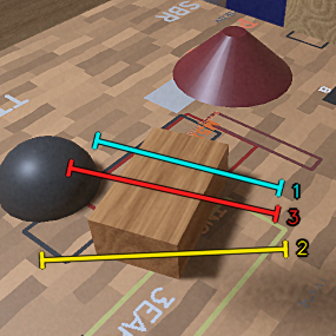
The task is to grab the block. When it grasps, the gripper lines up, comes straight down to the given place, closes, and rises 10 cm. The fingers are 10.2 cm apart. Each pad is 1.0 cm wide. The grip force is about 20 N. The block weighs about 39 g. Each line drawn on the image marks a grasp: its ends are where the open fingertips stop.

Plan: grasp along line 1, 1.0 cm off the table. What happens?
It's held firmly, and lifts cleanly.
